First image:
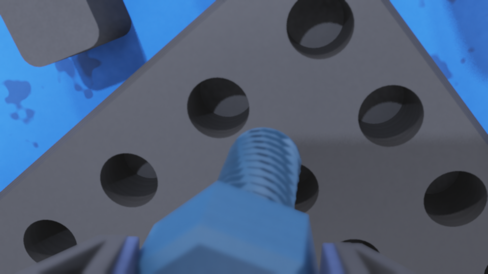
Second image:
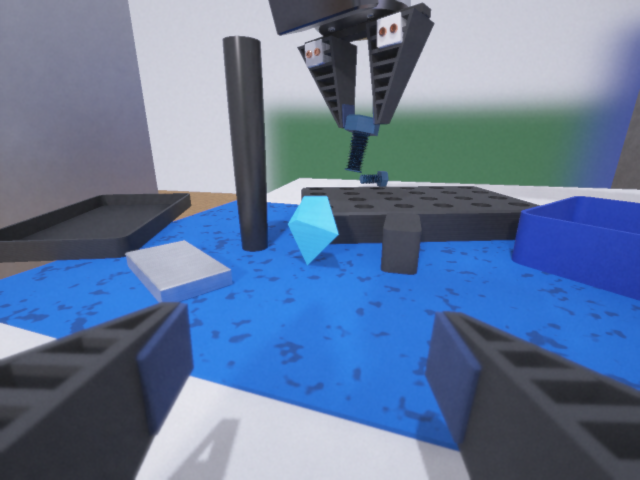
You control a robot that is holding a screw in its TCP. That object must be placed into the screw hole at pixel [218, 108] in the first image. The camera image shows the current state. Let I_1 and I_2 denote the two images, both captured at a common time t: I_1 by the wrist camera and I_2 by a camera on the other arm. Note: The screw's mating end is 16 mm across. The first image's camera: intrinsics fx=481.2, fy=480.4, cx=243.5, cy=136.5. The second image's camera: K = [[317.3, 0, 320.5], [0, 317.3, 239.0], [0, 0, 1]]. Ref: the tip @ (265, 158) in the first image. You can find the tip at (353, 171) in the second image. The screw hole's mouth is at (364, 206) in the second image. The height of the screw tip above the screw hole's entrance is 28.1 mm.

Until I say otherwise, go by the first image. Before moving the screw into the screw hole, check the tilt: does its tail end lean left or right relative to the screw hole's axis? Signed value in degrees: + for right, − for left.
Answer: -3
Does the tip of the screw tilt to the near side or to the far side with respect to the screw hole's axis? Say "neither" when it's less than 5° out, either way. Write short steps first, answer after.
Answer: If it were straight, the screw would be seen about 21° from end-on
It's seen about 31° from end-on
Its tail end leans 31 - 21 = 10° to the far side, so its tip points to the near side
Final answer: Near side
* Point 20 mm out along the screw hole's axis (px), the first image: (207, 130)
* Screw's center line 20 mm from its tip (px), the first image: (250, 212)
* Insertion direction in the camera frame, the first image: [0.08, -0.31, 0.95]
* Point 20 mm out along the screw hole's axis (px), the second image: (365, 182)
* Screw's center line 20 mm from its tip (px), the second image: (358, 147)
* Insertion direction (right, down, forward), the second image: [0.00, 0.95, 0.32]
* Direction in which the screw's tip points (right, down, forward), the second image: [-0.18, 0.95, 0.24]
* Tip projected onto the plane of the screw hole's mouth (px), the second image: (352, 203)
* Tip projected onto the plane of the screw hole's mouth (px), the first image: (269, 122)
